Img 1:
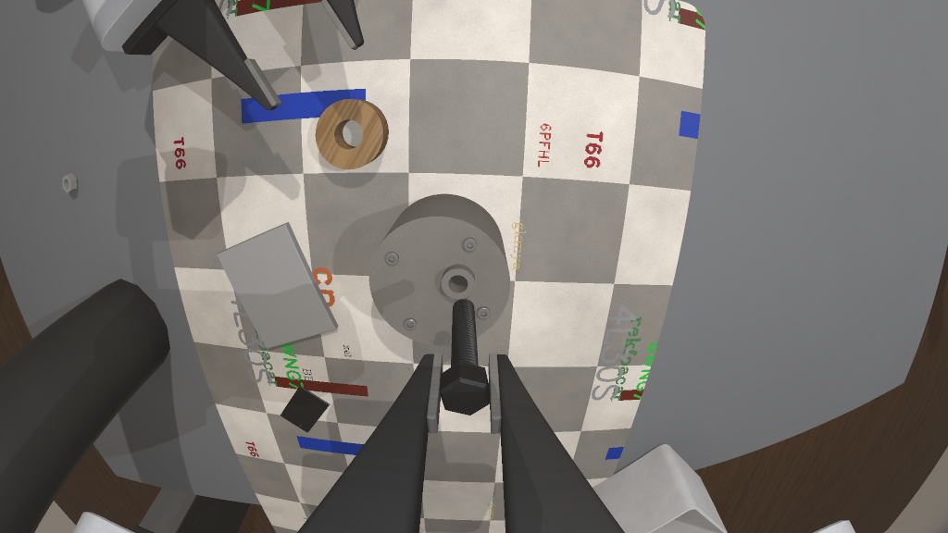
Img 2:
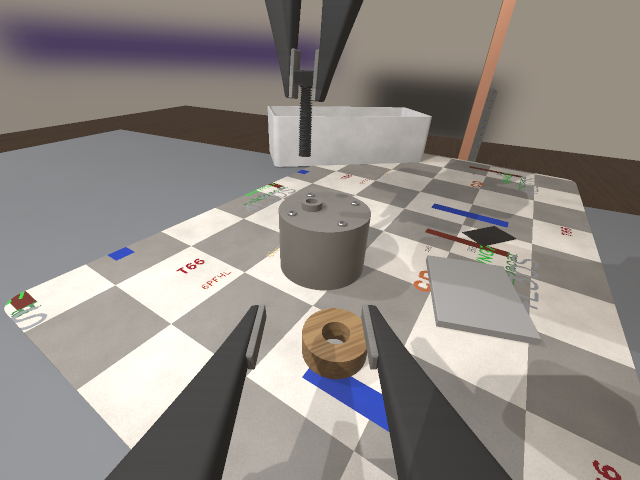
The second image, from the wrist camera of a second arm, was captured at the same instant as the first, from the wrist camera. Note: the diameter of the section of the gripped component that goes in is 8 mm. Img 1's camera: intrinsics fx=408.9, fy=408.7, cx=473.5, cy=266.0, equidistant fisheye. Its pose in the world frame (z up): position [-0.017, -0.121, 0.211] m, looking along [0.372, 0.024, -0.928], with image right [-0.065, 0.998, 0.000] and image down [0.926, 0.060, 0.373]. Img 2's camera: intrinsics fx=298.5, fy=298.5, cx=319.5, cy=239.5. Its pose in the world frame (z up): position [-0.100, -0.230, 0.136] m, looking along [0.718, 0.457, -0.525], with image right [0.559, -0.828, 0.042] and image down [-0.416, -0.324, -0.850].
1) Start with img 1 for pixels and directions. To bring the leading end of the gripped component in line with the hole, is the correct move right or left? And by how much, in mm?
Left, 3 mm
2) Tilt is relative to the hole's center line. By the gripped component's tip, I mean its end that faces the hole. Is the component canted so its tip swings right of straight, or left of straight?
Left
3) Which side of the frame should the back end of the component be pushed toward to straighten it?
Left
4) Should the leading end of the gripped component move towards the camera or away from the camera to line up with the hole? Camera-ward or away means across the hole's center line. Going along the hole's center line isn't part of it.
Away
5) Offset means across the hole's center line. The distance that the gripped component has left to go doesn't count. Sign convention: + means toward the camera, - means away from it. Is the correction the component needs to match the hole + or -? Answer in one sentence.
The correction is -.
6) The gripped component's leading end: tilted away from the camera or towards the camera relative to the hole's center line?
Towards
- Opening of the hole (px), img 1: (458,284)
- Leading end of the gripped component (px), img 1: (463,307)
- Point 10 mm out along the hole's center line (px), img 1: (457,294)
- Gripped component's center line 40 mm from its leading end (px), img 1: (464,383)
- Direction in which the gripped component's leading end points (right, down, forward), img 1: [-0.03, -0.43, 0.90]
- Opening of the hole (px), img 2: (312,201)
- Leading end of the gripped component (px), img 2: (304,155)
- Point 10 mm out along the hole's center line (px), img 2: (312,187)
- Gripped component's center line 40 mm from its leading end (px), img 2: (306,83)
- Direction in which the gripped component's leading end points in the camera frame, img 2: [-0.05, 0.88, 0.46]
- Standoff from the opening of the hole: 32 mm
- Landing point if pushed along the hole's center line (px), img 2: (304,202)
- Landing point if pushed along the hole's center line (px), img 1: (465,272)
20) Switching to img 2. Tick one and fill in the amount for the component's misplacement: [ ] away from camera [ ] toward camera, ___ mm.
Toward camera, 3 mm
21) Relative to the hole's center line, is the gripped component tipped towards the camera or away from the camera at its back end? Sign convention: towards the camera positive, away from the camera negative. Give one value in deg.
-4
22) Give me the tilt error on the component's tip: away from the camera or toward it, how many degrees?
Toward the camera, 4°
